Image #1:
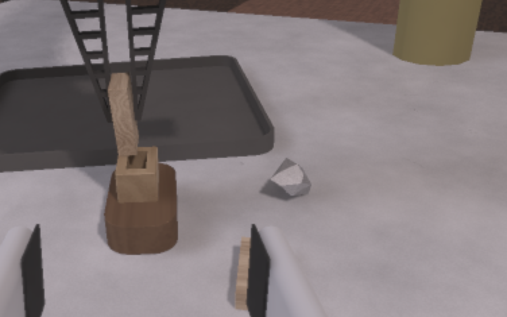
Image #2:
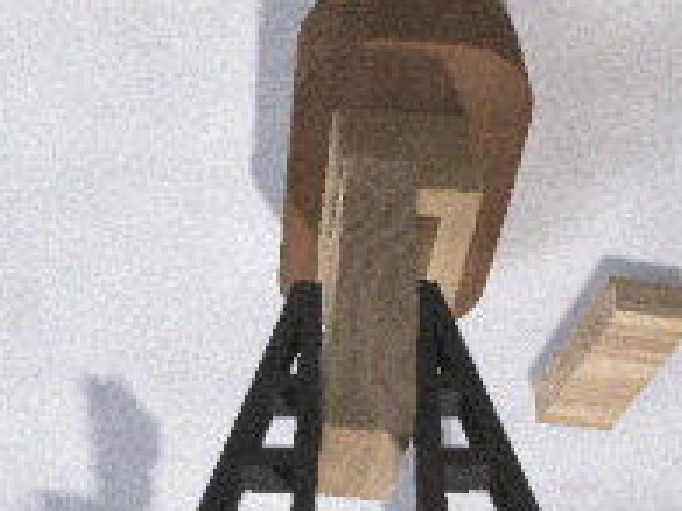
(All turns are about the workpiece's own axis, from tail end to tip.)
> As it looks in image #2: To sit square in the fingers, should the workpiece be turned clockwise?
No

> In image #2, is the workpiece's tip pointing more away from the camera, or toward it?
Away

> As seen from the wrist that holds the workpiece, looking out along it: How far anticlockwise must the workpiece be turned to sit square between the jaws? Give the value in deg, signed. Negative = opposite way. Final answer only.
6
